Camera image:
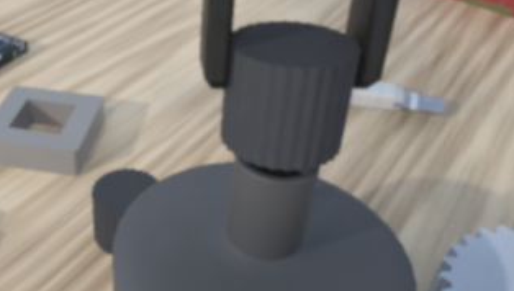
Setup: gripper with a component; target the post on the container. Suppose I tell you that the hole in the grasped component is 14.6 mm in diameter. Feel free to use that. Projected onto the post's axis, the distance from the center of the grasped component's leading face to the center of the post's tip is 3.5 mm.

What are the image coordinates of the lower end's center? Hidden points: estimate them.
(279, 138)
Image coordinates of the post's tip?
(278, 156)
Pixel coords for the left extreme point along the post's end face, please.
(236, 148)
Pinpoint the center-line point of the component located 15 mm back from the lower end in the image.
(291, 51)
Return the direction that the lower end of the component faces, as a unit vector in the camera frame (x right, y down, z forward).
[0.00, 0.85, 0.52]
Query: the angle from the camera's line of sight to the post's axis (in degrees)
54°
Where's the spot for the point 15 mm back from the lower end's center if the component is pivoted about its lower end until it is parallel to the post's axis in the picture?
(294, 55)
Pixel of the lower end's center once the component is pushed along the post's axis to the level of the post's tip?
(276, 155)
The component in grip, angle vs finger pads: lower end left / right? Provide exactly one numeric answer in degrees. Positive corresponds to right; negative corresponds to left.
0
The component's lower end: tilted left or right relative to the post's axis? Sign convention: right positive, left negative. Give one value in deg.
+2
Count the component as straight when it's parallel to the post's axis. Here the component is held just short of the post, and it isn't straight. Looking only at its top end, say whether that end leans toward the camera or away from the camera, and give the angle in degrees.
Away from the camera, 5°
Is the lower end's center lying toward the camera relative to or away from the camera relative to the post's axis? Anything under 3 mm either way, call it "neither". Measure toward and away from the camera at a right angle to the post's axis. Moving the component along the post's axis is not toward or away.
neither
